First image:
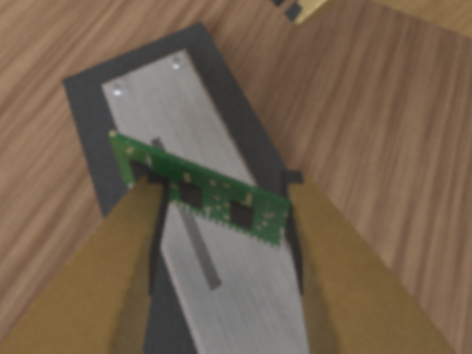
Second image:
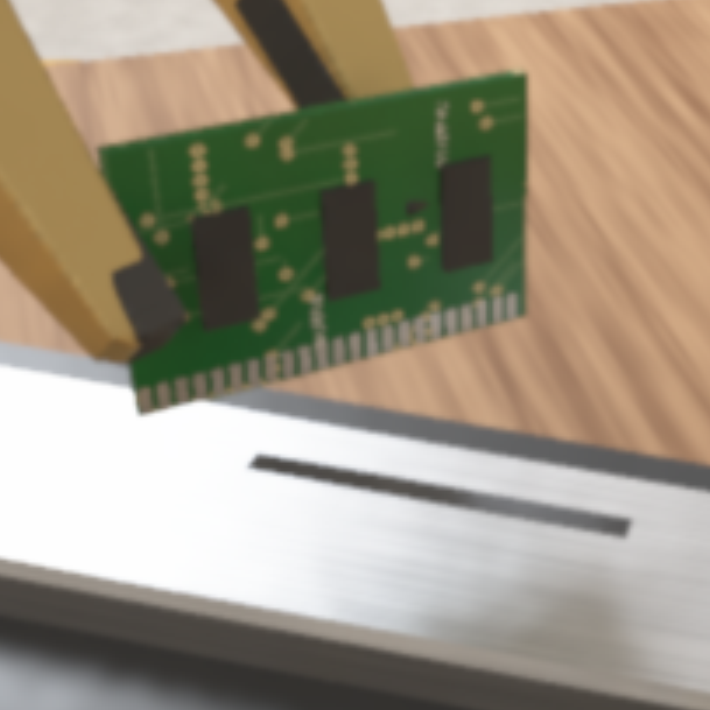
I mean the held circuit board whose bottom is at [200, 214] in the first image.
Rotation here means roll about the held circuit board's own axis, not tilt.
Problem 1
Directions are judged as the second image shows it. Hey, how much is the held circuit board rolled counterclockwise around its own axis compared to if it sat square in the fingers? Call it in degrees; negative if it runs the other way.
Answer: -21

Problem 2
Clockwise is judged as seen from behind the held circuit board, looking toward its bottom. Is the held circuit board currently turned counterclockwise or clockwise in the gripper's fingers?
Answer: Clockwise
